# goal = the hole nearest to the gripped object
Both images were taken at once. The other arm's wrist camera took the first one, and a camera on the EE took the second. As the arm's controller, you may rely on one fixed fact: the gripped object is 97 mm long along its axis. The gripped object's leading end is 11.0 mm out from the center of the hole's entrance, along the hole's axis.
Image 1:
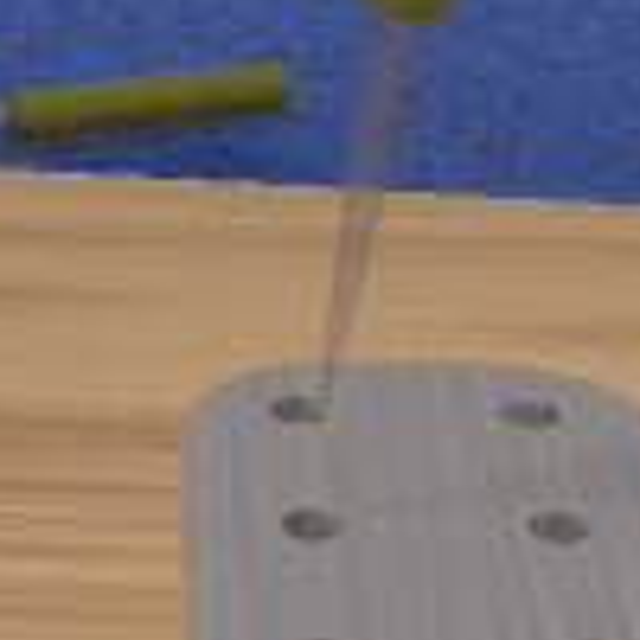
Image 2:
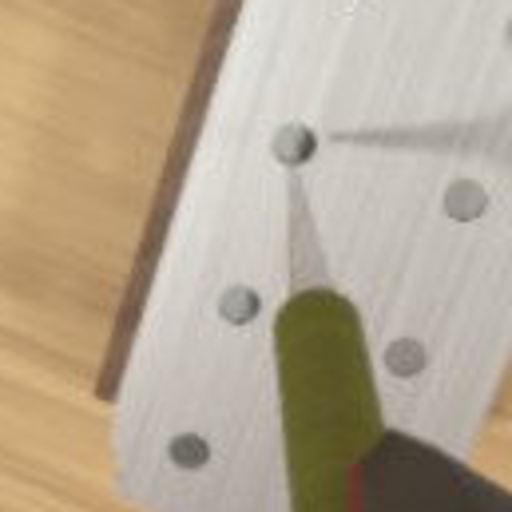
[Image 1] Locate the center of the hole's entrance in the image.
[310, 525]

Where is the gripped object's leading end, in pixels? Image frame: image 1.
[318, 426]

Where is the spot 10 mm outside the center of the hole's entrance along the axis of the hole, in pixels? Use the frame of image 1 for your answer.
[315, 434]

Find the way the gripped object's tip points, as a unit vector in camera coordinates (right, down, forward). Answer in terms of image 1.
[-0.18, 0.83, 0.52]

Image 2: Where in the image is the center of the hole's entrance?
[294, 144]

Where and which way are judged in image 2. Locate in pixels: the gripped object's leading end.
[292, 166]

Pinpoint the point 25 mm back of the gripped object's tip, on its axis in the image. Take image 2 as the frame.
[304, 246]

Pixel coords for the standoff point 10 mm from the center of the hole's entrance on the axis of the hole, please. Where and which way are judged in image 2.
[291, 163]

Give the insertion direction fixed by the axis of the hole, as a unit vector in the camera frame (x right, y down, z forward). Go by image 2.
[0.00, -0.21, 0.98]

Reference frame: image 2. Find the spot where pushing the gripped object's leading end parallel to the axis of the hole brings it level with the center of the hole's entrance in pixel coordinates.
[295, 145]

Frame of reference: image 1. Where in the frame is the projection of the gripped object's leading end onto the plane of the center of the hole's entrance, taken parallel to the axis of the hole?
[313, 525]

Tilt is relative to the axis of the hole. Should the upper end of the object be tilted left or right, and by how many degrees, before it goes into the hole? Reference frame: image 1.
Left, 7 degrees

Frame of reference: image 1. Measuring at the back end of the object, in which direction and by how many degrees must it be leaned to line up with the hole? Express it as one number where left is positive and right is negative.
+7°

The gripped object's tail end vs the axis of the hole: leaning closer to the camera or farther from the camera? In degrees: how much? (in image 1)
3° closer

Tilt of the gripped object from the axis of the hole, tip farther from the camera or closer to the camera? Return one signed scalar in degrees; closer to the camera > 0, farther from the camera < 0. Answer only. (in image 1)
-3

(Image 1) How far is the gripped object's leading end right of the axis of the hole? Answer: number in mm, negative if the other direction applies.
0.2
